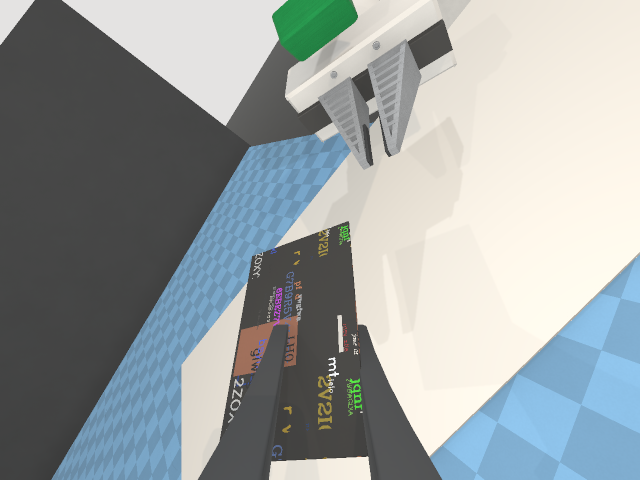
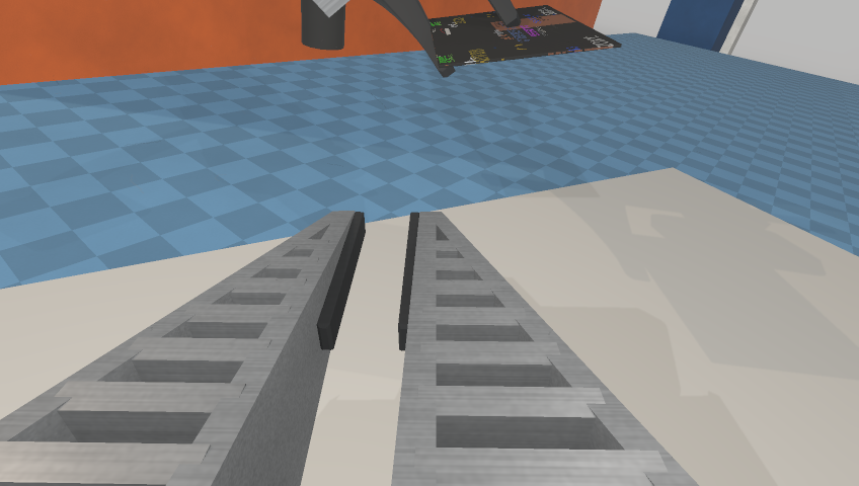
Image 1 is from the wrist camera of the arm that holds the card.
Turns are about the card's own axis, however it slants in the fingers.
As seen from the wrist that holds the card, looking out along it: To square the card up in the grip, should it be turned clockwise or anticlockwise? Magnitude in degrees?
29 deg clockwise

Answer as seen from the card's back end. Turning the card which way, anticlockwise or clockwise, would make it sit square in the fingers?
Clockwise
